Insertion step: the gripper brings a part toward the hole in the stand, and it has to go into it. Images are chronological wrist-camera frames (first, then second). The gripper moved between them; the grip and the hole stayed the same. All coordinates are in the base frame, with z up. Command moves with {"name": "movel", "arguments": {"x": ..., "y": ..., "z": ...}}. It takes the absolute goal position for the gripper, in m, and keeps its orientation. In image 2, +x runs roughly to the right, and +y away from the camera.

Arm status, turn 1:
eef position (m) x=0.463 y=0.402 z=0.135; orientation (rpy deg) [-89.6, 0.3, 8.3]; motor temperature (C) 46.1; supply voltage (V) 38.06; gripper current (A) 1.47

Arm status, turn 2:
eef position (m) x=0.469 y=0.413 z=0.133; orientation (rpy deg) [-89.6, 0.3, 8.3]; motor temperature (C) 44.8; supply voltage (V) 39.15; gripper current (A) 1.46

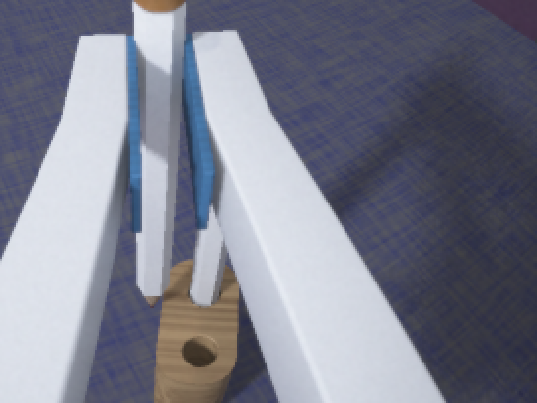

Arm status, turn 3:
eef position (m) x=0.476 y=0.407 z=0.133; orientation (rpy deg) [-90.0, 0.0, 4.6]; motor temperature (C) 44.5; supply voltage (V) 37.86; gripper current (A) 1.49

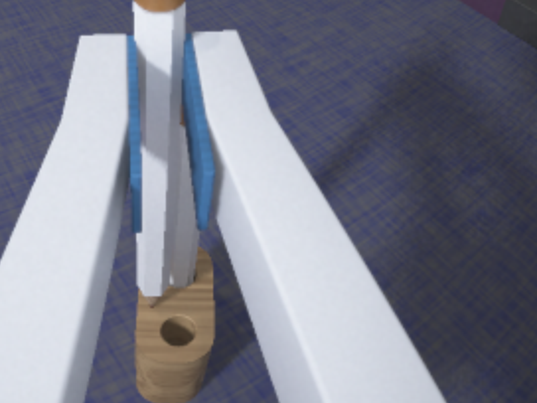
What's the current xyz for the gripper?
x=0.476 y=0.407 z=0.133
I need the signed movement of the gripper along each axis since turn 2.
x=0.007 y=-0.006 z=0.000
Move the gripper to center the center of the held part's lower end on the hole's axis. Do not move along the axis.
{"name": "movel", "arguments": {"x": 0.485, "y": 0.399, "z": 0.133}}
